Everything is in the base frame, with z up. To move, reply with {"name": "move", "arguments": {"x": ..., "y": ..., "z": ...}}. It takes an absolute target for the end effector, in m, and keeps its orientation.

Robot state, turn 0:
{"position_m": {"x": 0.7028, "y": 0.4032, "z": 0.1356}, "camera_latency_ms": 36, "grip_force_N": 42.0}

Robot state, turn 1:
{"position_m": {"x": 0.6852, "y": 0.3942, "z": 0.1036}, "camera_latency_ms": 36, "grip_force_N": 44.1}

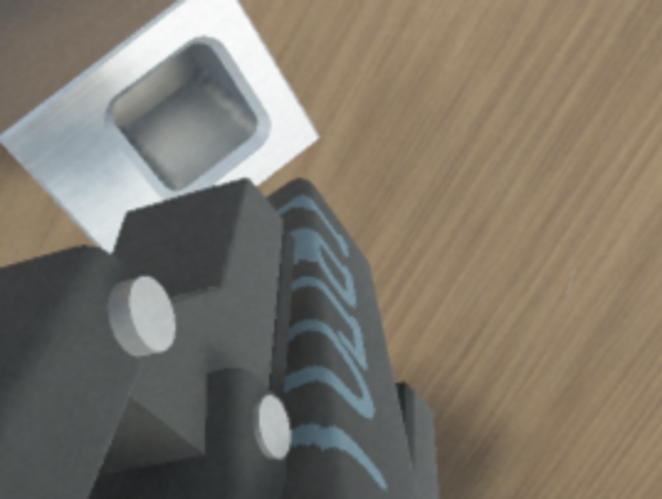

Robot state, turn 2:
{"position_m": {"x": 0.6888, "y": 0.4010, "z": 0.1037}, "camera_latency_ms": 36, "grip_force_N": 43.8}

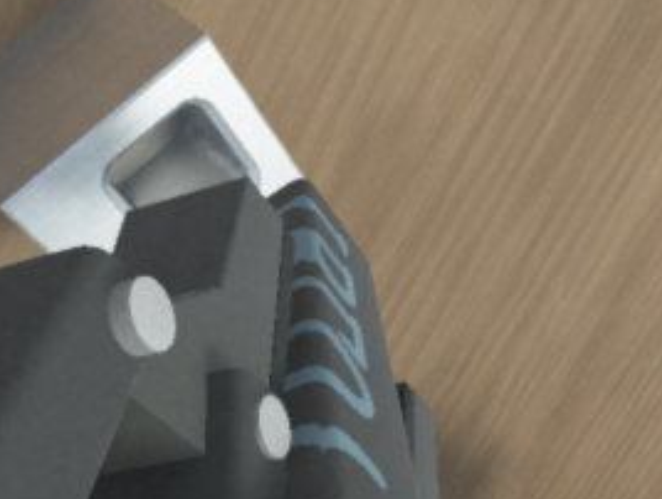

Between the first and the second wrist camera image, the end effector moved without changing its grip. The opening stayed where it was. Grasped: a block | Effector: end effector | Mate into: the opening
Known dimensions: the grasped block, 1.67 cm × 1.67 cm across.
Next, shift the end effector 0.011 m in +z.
{"name": "move", "arguments": {"x": 0.6888, "y": 0.4010, "z": 0.1147}}
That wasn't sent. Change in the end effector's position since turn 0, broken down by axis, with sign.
{"x": -0.0140, "y": -0.0022, "z": -0.0319}
